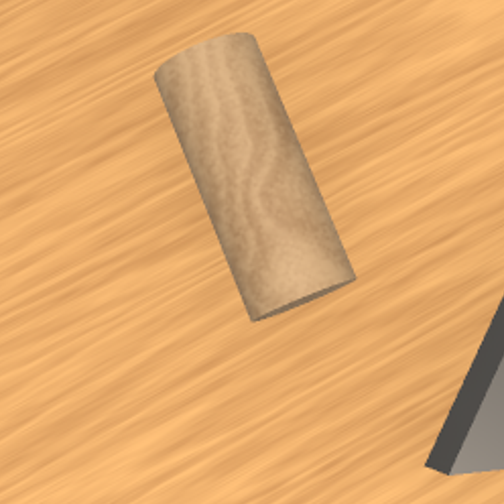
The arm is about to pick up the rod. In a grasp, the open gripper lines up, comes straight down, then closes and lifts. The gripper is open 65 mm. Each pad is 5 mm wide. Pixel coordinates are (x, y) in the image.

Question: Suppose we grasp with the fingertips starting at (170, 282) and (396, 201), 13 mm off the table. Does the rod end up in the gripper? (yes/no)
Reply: yes
